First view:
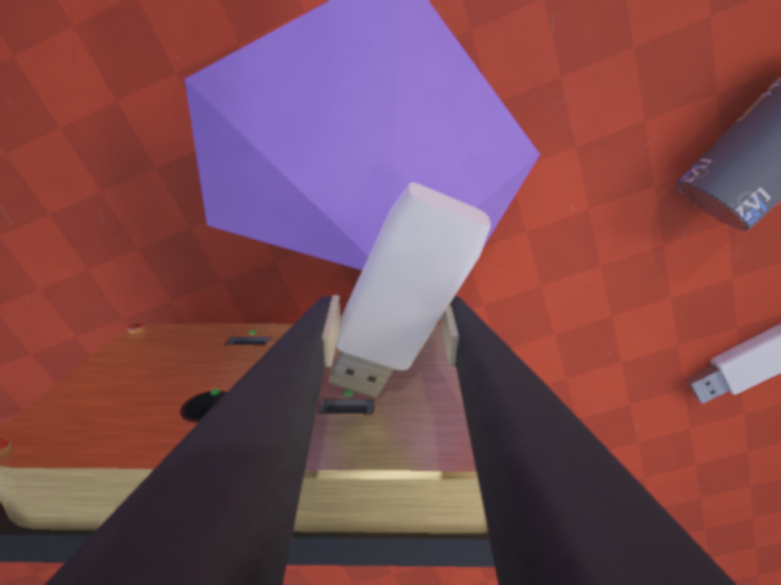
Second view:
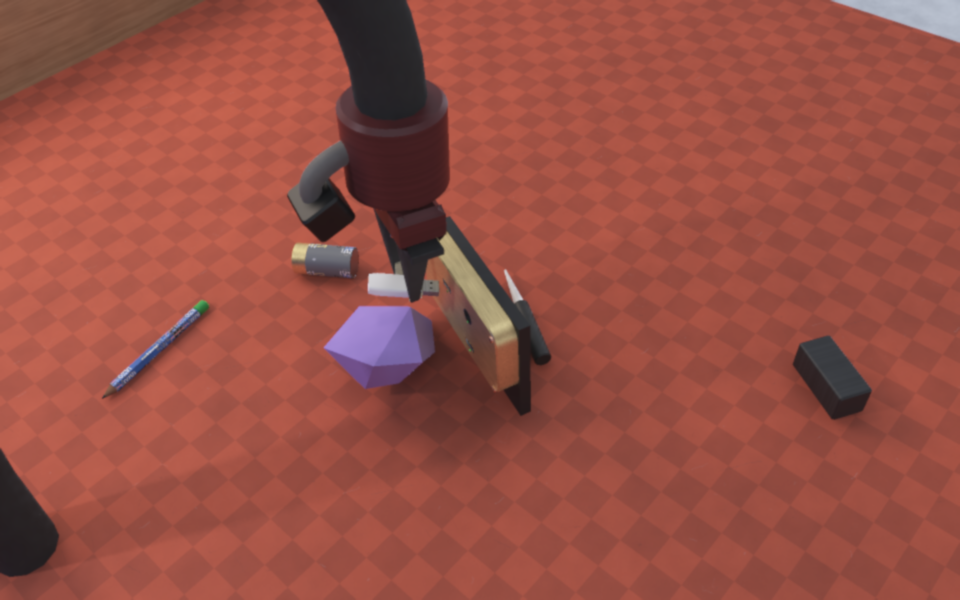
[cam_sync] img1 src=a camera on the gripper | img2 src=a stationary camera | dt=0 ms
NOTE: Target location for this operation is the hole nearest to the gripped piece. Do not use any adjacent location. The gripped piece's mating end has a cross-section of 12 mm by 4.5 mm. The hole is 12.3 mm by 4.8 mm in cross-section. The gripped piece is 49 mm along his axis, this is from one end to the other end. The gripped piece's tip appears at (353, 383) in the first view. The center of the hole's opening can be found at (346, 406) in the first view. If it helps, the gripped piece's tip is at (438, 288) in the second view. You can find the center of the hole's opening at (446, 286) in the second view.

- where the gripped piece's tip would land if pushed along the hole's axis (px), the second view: (446, 285)
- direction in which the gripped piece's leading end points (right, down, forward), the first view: [-0.38, 0.74, 0.55]
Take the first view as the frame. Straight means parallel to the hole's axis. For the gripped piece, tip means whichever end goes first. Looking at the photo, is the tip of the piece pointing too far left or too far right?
It's pointing too far left.
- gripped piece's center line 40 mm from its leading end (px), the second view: (382, 284)
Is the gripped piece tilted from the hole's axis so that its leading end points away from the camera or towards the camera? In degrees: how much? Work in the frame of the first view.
away, 15.6°
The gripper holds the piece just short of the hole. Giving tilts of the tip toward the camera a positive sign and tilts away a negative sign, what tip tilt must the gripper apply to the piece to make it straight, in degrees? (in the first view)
+15.6°
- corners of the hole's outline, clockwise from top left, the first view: (322, 400), (372, 400), (371, 413), (318, 413)
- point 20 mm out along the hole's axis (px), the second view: (421, 296)
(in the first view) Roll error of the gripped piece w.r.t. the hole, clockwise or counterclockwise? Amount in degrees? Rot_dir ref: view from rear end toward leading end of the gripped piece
counterclockwise, 0.6°
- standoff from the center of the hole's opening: 5.6 mm
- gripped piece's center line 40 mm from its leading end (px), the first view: (426, 248)
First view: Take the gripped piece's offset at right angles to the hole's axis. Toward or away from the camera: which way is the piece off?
Away from the camera
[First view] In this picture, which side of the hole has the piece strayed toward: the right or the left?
It has strayed toward the right.
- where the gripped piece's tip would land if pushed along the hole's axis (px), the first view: (354, 403)
